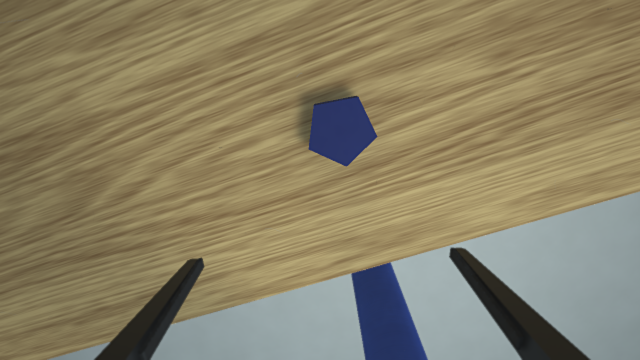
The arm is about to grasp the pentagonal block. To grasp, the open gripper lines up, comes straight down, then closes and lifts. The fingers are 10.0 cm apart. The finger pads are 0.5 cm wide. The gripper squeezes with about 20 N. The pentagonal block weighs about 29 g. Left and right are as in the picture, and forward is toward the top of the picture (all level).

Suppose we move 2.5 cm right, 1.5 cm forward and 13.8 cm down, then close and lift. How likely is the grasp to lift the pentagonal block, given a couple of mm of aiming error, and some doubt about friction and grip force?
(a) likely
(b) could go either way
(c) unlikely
b
